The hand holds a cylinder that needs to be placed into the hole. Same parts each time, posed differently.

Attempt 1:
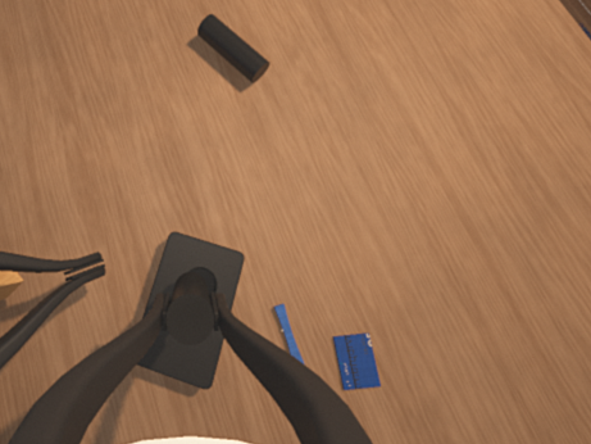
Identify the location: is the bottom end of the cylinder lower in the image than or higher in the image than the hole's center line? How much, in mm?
1.3 mm lower

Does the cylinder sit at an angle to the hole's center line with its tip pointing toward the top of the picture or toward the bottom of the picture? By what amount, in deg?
5.4° up

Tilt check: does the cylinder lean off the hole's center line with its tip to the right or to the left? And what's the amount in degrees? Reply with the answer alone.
1.8° left
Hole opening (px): (199, 285)
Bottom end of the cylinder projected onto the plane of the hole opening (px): (191, 287)

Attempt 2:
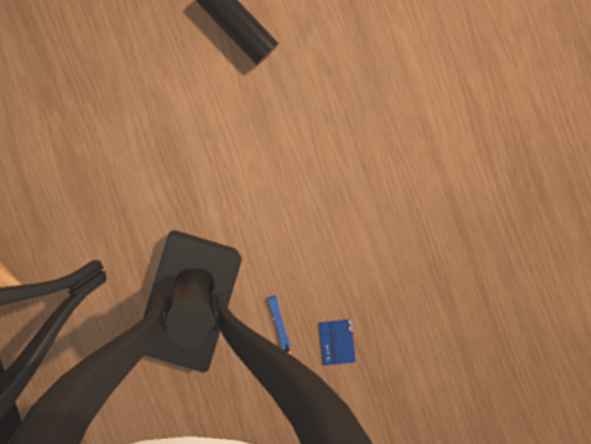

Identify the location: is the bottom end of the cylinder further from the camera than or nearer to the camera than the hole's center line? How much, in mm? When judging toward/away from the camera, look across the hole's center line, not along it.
7.4 mm nearer

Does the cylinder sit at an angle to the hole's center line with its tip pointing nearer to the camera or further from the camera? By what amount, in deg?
6.0° further

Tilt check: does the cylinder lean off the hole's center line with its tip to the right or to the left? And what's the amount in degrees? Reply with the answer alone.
0.3° left
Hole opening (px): (198, 285)
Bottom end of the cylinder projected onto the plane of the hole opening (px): (190, 274)

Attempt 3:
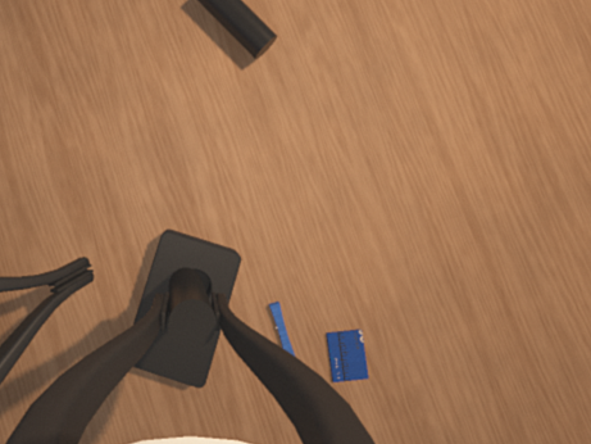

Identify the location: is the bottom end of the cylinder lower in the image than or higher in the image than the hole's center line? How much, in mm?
2.8 mm higher

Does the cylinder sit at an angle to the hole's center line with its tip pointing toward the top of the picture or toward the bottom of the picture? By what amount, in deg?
0.0°

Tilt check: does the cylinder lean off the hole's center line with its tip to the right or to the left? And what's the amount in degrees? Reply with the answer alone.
3.6° left
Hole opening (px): (194, 287)
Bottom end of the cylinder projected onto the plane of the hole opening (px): (185, 283)

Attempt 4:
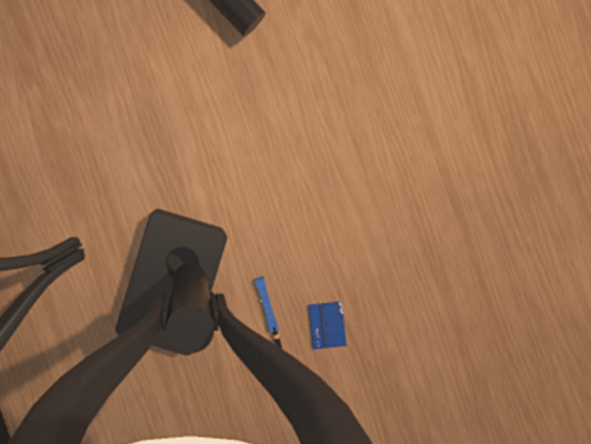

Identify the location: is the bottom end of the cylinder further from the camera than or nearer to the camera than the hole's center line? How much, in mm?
5.9 mm further

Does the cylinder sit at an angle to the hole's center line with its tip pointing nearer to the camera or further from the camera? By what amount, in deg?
0.0°

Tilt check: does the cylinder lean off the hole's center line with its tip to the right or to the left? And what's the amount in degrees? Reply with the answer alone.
0.0°
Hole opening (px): (182, 264)
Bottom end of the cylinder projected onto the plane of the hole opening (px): (190, 273)

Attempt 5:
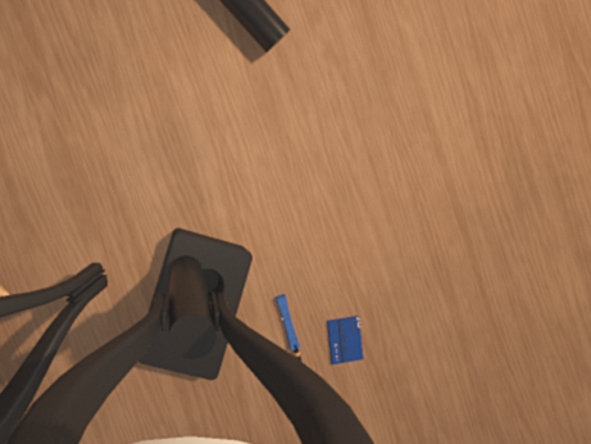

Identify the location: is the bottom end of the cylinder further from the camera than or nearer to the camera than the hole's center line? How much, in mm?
15.3 mm nearer

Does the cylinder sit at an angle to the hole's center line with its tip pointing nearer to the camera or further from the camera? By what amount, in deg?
6.5° nearer

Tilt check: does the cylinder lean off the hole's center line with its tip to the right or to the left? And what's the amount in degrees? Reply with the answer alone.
4.5° right
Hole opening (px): (207, 286)
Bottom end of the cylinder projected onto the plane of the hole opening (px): (185, 269)

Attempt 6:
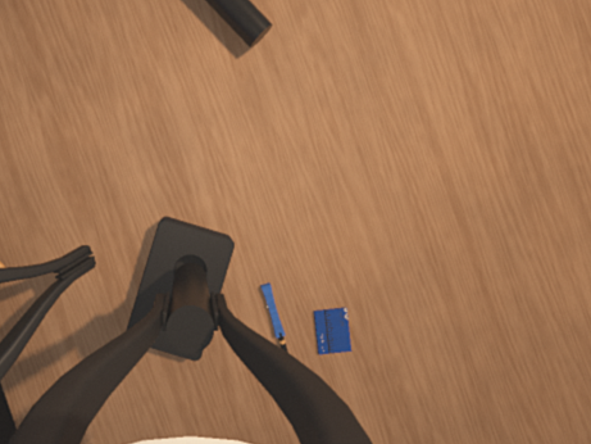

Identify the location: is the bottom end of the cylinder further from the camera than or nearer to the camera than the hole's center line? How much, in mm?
0.0 mm

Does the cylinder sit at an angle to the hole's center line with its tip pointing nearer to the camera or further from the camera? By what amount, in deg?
0.0°

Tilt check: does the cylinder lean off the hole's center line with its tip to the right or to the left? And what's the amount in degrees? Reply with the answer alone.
0.0°
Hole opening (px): (190, 271)
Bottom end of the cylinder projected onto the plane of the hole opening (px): (190, 271)

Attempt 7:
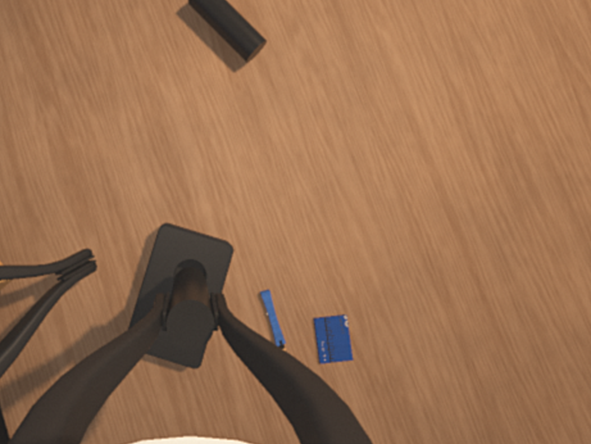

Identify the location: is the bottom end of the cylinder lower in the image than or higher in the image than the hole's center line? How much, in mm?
0.2 mm lower

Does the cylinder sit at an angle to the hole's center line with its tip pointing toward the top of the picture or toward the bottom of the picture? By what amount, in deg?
0.1° down

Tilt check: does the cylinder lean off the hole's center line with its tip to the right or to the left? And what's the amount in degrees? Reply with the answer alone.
0.2° left
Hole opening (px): (190, 276)
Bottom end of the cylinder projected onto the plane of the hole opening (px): (190, 276)

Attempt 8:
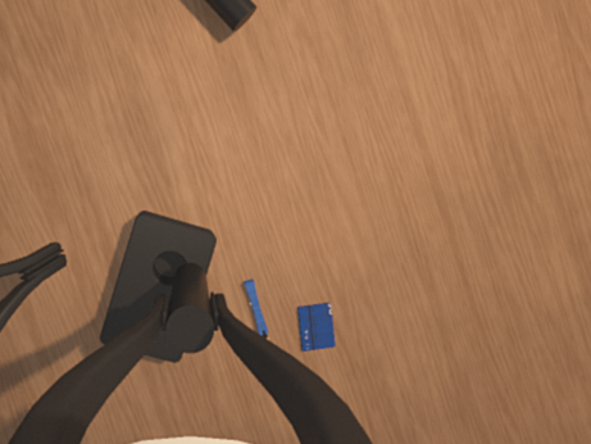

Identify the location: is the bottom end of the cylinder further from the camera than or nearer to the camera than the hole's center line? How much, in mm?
6.6 mm further

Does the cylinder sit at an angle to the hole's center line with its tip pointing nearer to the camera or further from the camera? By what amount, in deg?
1.1° further

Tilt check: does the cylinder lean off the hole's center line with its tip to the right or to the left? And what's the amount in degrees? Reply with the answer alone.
3.1° right
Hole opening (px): (169, 268)
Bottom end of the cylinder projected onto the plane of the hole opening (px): (190, 277)
